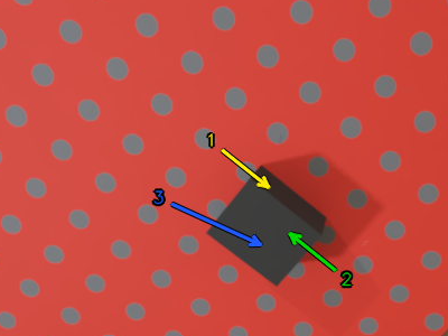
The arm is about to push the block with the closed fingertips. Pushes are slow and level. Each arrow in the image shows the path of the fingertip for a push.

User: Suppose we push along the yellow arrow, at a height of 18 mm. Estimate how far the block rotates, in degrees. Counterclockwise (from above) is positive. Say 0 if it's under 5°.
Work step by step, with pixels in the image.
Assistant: The push goes from [223, 150] to [268, 186].
In the image, it goes mostly right.
The center of mass is at [268, 224].
The push's line passes above the center of mass.
Pushing right, above the center of mass, turns it clockwise.
Answer: -20
